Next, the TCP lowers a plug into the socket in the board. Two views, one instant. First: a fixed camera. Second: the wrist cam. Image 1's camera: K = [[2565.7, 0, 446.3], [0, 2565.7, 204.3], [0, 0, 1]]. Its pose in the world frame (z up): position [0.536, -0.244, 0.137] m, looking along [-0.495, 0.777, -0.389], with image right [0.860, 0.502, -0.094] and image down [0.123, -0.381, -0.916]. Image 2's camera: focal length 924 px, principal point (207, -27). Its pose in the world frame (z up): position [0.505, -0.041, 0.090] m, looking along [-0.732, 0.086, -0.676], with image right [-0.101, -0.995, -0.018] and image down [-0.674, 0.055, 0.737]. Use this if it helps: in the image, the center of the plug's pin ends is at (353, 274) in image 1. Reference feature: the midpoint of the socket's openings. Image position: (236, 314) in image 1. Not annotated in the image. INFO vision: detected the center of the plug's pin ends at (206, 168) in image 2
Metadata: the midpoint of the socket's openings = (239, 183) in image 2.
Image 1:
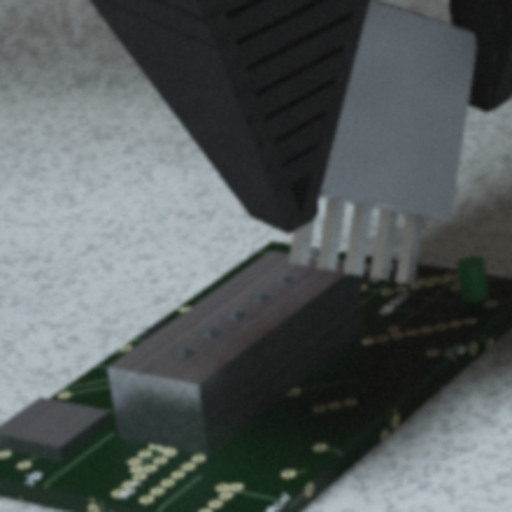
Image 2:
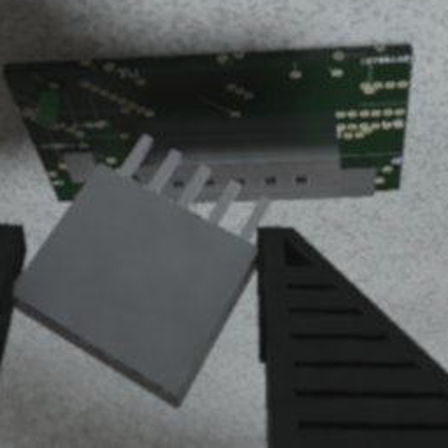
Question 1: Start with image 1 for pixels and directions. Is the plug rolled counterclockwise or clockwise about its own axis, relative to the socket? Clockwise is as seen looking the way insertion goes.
clockwise

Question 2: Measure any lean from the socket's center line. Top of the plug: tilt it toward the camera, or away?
Toward

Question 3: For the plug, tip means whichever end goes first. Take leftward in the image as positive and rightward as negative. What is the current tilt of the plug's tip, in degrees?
16°

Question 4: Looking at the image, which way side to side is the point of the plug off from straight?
Left

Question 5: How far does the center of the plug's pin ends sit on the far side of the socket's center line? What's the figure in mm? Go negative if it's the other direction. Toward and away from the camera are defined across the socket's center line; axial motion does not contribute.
-5

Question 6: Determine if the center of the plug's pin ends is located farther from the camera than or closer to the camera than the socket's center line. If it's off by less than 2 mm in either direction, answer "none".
closer
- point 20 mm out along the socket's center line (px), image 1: (214, 153)
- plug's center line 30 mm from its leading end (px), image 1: (392, 12)
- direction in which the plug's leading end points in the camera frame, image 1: [-0.15, 0.99, -0.05]
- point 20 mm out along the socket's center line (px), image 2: (240, 302)
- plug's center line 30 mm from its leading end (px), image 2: (92, 349)
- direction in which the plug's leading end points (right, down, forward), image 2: [0.50, -0.68, 0.53]
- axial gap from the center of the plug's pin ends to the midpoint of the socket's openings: 6 mm
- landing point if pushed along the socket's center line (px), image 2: (206, 136)
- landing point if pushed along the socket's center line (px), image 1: (358, 318)
